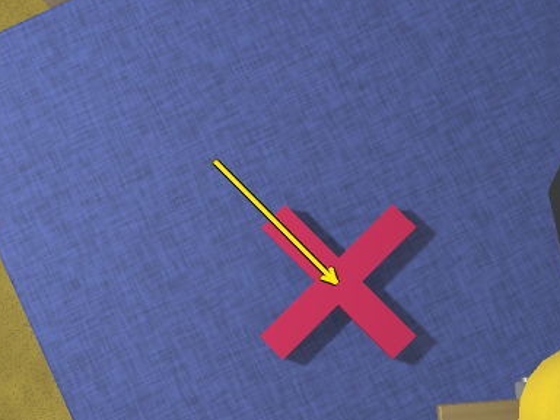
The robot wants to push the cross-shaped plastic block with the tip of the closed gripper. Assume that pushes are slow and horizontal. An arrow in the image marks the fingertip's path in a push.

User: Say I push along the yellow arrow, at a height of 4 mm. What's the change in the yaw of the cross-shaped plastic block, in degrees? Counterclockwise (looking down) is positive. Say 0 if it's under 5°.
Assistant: 0
